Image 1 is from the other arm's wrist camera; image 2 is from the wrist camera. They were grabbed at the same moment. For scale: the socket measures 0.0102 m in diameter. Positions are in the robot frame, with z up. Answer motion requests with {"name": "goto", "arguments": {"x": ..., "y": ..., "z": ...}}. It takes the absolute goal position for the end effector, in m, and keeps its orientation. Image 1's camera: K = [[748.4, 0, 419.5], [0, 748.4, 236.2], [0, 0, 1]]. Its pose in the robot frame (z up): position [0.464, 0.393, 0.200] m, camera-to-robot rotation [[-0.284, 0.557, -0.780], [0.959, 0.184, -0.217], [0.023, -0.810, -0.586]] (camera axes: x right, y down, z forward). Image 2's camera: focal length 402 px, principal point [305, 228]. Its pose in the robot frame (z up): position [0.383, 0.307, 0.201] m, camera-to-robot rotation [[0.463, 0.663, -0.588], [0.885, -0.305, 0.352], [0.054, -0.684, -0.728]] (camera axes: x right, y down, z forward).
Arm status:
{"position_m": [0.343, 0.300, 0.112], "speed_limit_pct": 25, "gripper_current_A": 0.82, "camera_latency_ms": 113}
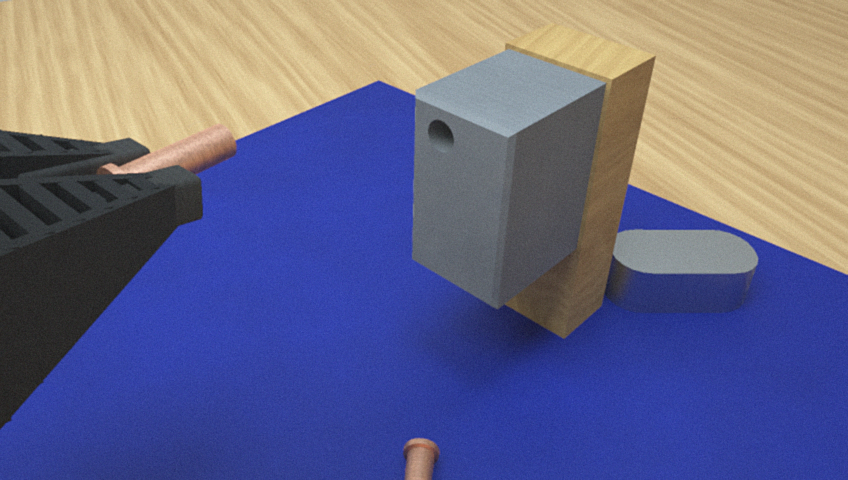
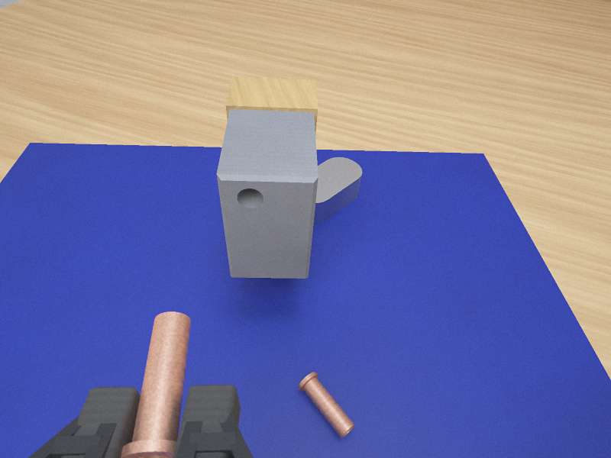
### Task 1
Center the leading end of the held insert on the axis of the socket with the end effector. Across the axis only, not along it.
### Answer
{"name": "goto", "arguments": {"x": 0.349, "y": 0.312, "z": 0.094}}
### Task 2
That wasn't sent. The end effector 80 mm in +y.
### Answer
{"name": "goto", "arguments": {"x": 0.343, "y": 0.380, "z": 0.112}}
